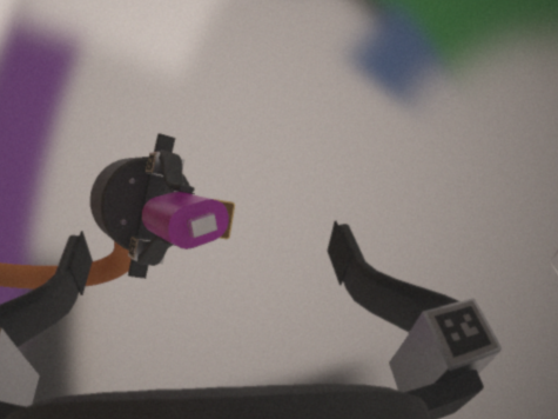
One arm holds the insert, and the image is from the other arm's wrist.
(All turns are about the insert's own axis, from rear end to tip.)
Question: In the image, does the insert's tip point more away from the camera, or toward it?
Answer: Toward
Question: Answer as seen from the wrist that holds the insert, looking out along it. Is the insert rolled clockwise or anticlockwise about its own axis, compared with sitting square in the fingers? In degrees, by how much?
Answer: Clockwise, 26°
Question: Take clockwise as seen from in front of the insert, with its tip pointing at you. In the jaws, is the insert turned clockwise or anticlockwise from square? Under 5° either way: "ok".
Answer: Anticlockwise
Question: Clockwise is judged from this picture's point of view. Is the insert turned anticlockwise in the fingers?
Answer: Yes
